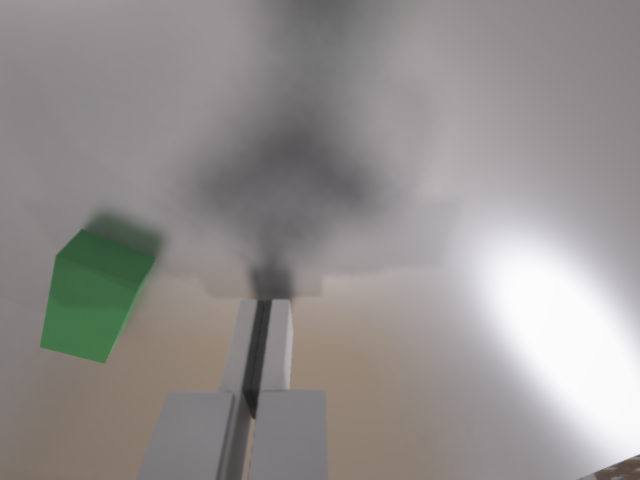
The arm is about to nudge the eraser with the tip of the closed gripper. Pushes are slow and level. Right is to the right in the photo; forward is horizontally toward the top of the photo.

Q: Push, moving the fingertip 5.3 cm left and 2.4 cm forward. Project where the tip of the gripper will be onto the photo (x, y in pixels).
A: (79, 269)

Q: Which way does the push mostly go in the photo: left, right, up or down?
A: left

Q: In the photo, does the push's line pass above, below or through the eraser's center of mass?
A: Above it

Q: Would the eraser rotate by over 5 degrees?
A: Yes

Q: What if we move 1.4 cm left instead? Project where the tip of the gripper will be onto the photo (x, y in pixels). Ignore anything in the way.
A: (227, 317)
